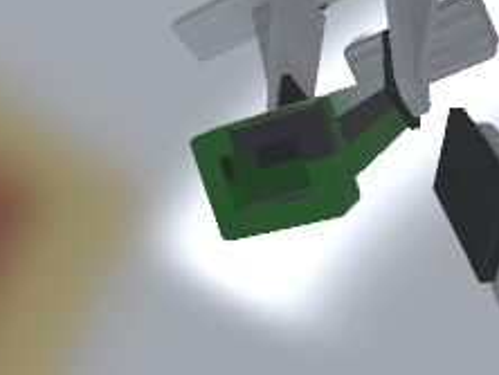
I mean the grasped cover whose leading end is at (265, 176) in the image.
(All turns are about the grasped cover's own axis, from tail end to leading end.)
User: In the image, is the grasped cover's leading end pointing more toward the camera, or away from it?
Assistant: Toward
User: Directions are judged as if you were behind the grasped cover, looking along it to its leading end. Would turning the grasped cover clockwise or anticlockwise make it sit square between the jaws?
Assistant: Clockwise
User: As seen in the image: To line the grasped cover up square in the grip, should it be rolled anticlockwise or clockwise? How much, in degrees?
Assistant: Anticlockwise, 5°
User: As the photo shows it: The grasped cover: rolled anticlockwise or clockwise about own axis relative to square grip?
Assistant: Clockwise
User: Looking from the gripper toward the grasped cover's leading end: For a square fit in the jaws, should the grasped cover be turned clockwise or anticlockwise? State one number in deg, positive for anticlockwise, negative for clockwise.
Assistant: -5
